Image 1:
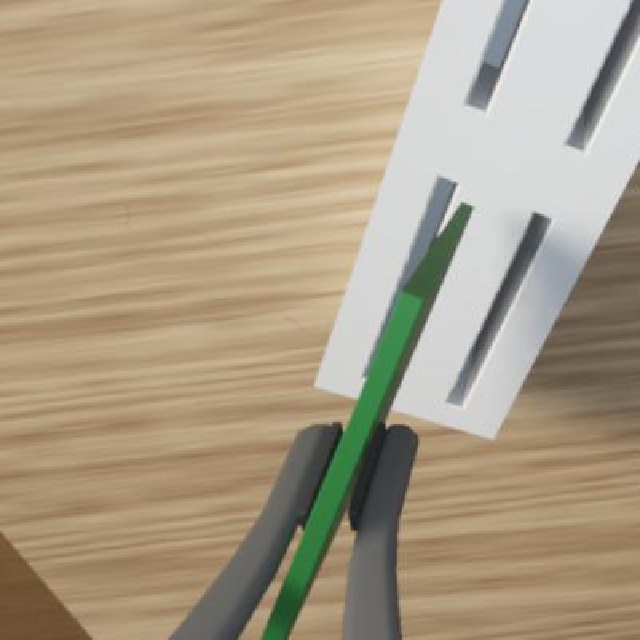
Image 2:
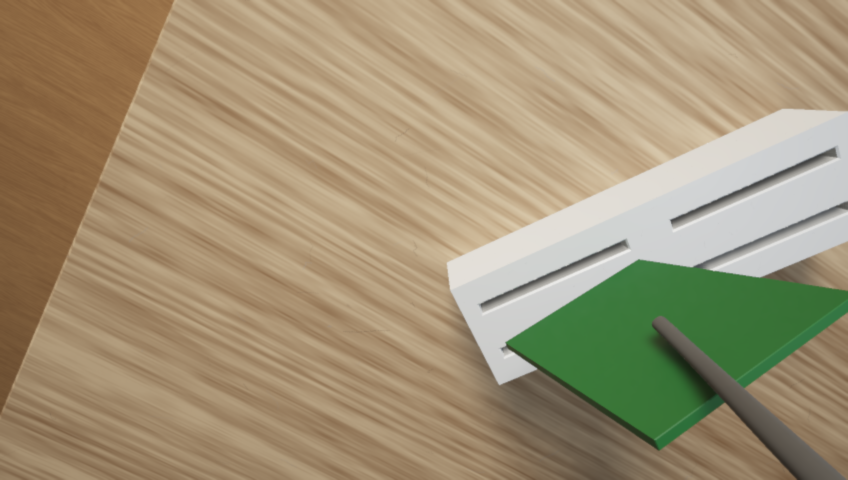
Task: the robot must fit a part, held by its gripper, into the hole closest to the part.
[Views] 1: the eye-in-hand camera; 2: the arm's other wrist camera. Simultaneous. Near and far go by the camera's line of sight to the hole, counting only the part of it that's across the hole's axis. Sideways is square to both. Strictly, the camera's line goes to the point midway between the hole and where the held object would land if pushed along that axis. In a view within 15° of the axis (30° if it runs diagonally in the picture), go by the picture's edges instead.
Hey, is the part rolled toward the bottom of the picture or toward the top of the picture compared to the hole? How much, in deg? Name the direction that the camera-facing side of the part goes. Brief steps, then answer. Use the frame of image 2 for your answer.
Across its leading end, its midline runs from [506, 345] to [639, 262]
Matched to the hole, that would run from [506, 346] to [639, 261]
So it's rolled about 1° toward the top of the picture
Final answer: Up, 1°
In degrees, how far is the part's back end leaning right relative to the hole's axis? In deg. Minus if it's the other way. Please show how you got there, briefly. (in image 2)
Leading end at [575, 302]
50 mm back along its center line: [672, 335]
If it were straight, that would be at [626, 375]
The difference has a component of 44.5 px right
At about 3.44 px/mm, that's 44.5 / 3.44 = 12.9 mm
Its back end leans asin(12.9 / 50) = 15° that way, so its leading end points left
Final answer: 15
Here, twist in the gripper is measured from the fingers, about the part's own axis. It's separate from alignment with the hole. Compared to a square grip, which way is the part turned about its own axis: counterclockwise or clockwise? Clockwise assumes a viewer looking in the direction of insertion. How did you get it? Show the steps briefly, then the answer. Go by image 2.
Across its leading end, its midline runs from [506, 345] to [639, 262]
Square in the fingers, that would run from [525, 370] to [623, 237]
So it's rolled about 23° clockwise
Final answer: Clockwise
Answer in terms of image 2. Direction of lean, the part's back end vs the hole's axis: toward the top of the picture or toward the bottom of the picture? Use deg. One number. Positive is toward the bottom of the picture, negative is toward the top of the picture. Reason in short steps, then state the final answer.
Leading end at [575, 302]
50 mm back along its center line: [672, 335]
If it were straight, that would be at [626, 375]
The difference has a component of 34.3 px toward the top of the picture
At about 3.06 px/mm, that's 34.3 / 3.06 = 11.2 mm
Its back end leans asin(11.2 / 50) = 13° that way, so its leading end points toward the bottom of the picture
Final answer: -13
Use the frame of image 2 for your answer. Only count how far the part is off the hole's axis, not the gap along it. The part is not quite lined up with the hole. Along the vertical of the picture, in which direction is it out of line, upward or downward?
Downward
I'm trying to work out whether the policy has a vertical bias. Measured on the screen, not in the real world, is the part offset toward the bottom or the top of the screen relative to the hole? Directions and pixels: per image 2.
Bottom
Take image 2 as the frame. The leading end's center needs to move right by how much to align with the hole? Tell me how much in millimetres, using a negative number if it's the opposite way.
-4.6
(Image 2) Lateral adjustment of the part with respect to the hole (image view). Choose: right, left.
Left
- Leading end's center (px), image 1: [415, 331]
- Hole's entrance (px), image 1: [406, 289]
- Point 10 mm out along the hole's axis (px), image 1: [399, 313]
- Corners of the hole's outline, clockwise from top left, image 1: [438, 177], [458, 185], [379, 384], [363, 379]
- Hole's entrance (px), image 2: [552, 277]
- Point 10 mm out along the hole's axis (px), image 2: [558, 287]
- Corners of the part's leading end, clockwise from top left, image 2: [504, 342], [638, 258], [640, 265], [507, 349]
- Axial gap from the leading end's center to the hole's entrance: 17.8 mm
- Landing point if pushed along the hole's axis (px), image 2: [562, 284]
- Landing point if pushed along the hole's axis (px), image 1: [428, 288]
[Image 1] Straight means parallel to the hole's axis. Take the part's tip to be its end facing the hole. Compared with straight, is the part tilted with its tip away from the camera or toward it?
It's tilted with its tip away from the camera.
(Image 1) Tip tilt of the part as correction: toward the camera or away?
As correction, the tip should be tilted 20° toward the camera.
